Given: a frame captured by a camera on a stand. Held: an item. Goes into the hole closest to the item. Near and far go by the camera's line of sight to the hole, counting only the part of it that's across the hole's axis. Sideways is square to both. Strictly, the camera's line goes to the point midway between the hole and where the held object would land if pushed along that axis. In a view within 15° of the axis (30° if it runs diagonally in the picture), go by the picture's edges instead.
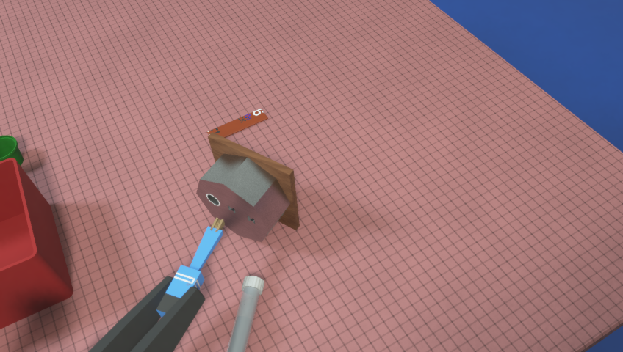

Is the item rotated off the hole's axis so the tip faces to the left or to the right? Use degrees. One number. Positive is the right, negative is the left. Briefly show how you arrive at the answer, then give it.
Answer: Tip at [220, 220]
50 mm back along its center line: [193, 271]
If it were straight, that would be at [182, 266]
The difference has a component of 11.9 px to the right
At about 1.27 px/mm, that's 11.9 / 1.27 = 9.4 mm
Its back end leans asin(9.4 / 50) = 11° that way, so its tip points to the left
Final answer: -11
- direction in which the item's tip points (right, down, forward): [0.34, -0.76, 0.55]
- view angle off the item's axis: 65°
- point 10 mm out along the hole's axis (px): [224, 217]
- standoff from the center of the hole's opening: 14.8 mm
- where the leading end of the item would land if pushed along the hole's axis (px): [231, 208]
